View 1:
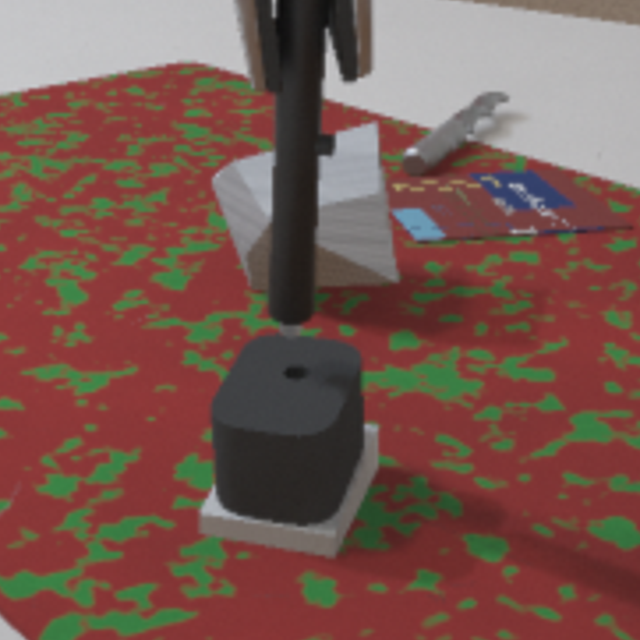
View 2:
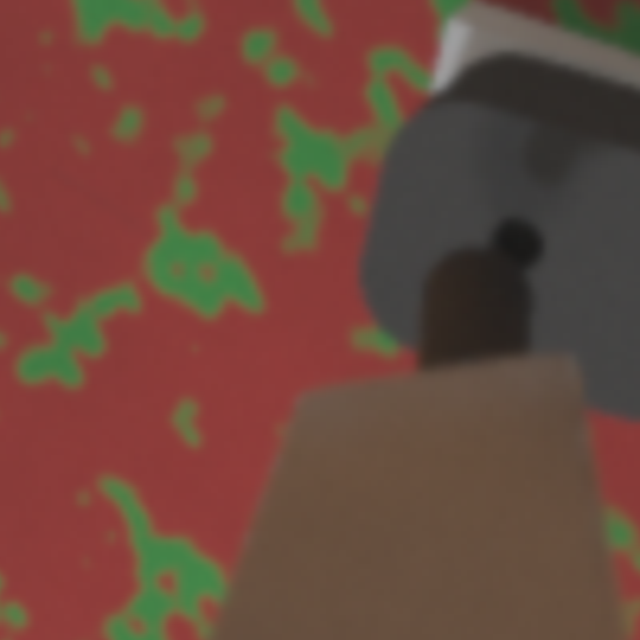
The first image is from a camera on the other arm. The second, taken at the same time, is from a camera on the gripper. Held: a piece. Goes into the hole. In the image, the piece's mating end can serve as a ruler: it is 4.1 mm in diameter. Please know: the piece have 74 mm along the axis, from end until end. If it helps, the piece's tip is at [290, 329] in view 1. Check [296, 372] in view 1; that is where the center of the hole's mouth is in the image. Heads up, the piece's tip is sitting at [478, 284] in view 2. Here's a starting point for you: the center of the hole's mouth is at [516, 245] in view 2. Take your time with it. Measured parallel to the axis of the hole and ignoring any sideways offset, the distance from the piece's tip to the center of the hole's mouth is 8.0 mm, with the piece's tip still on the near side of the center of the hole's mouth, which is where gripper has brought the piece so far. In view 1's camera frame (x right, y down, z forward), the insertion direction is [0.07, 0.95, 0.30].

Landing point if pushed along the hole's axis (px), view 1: [292, 368]
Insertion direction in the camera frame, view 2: [0.23, -0.33, 0.92]
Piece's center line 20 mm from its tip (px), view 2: [474, 353]
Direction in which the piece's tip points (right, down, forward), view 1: [0.01, 0.86, 0.51]
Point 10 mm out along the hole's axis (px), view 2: [487, 283]

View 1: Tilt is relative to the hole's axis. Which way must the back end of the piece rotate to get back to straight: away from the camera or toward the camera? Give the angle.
Away from the camera, 13°

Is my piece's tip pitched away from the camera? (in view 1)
Yes.
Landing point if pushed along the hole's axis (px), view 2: [501, 253]

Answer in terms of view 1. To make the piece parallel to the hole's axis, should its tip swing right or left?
Right

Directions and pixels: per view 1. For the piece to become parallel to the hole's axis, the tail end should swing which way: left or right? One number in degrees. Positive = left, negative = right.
+4
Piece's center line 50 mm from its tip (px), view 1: [298, 99]
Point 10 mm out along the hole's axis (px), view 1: [293, 323]

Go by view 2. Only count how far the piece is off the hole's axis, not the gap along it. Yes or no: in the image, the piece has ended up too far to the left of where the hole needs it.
Yes

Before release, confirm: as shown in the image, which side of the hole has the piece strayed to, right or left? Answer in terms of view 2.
Left
